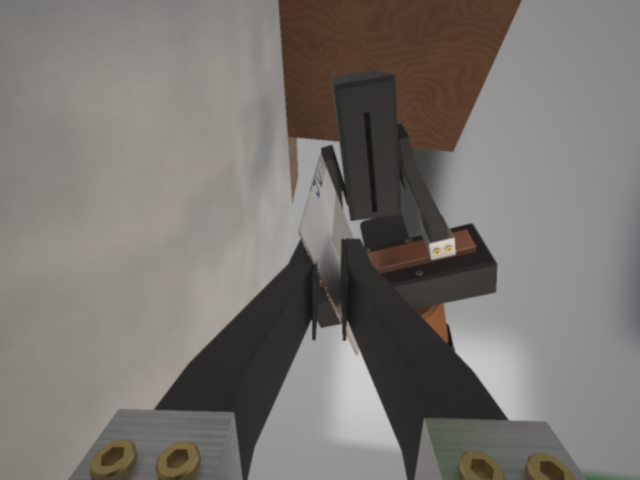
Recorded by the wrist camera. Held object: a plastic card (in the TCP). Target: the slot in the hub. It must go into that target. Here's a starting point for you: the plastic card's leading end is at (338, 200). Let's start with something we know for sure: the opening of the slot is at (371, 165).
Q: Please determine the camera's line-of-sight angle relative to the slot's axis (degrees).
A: 18
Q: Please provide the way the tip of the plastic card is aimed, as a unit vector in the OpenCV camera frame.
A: [0.07, -0.49, 0.87]
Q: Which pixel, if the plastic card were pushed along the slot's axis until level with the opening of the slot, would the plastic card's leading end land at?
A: (337, 194)
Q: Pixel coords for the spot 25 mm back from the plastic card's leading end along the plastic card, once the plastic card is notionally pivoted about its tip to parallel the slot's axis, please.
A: (339, 219)
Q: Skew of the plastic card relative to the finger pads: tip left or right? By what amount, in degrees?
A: 2° right
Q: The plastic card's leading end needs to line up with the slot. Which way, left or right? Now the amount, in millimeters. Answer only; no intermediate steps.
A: 22 mm right
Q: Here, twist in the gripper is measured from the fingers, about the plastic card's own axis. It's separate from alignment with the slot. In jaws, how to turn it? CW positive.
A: +21°
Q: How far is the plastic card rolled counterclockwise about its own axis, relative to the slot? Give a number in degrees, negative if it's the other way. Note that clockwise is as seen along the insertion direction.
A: 13
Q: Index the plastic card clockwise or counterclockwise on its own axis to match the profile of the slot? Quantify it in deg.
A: 13° clockwise
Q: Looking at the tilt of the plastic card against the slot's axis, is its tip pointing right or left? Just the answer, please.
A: right
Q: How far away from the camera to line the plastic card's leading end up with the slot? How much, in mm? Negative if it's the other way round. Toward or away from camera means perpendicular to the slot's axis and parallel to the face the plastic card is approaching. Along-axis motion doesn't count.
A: -12
